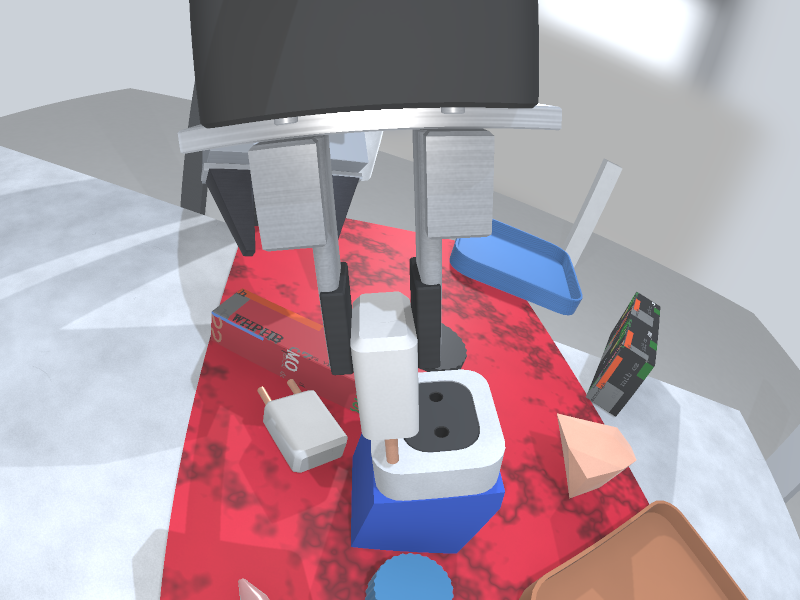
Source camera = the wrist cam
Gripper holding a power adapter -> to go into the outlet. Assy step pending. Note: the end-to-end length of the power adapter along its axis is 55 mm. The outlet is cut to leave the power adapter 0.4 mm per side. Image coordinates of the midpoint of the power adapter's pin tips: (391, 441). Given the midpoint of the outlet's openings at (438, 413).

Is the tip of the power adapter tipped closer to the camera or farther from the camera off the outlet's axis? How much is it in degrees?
5° closer
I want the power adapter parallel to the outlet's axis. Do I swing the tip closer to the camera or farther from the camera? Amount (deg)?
5° farther
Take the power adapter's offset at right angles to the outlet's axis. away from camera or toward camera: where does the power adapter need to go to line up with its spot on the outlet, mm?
away from camera, 16.8 mm
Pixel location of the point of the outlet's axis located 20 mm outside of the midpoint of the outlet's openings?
(440, 378)
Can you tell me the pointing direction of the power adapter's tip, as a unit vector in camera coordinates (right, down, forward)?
[0.04, 0.88, 0.48]
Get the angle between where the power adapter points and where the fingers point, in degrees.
0
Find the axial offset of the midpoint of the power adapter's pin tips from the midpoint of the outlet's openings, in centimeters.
0.40
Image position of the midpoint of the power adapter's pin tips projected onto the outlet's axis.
(438, 406)
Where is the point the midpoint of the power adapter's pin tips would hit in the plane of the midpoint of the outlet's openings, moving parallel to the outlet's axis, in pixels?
(391, 447)
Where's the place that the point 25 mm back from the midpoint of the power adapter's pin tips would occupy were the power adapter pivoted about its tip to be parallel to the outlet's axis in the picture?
(387, 394)
